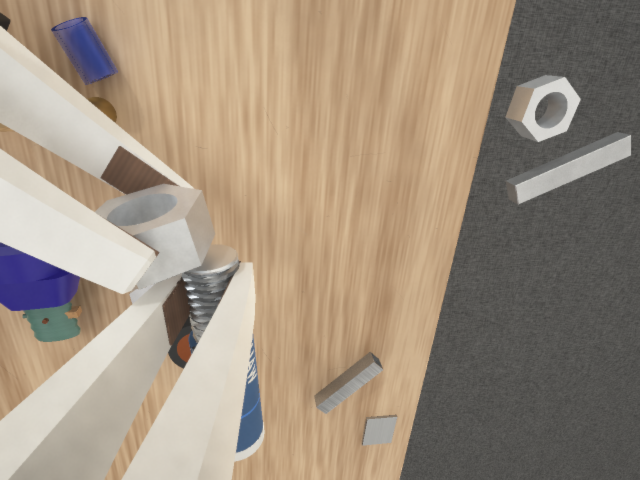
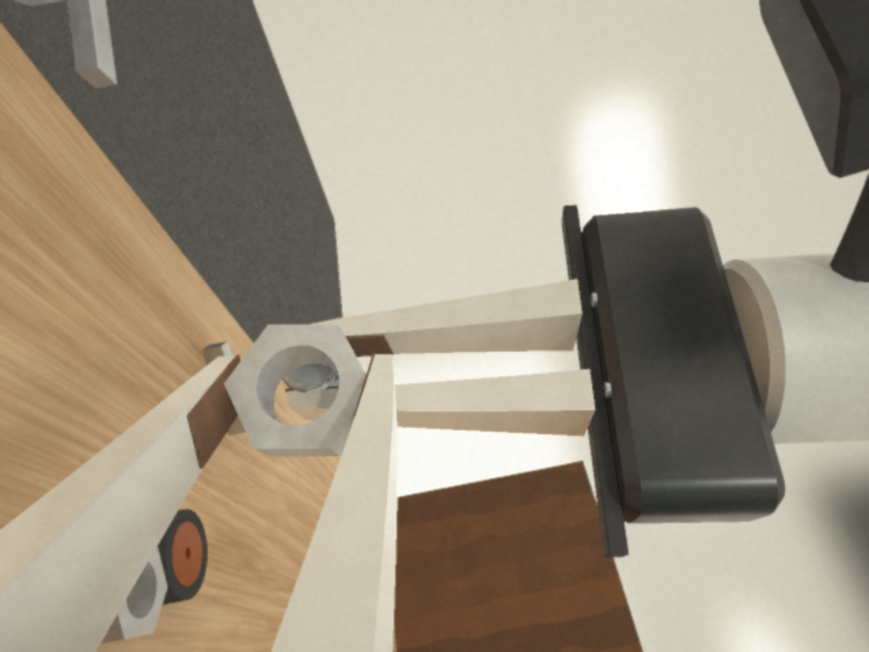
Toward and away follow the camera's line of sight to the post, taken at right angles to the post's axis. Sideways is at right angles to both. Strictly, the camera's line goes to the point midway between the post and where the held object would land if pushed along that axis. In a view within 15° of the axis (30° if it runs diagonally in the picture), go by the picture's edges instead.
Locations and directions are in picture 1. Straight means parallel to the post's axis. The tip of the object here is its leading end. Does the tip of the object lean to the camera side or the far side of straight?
It leans to the far side, by 2°.

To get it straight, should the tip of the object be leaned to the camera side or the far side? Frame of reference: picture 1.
Lean it 2° to the camera side.

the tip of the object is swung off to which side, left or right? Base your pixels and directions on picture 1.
right

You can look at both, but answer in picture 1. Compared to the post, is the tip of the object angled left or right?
Right.

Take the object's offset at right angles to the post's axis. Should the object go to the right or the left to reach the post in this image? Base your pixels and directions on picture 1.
The right

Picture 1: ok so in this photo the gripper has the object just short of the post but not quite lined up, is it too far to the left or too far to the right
too far to the left
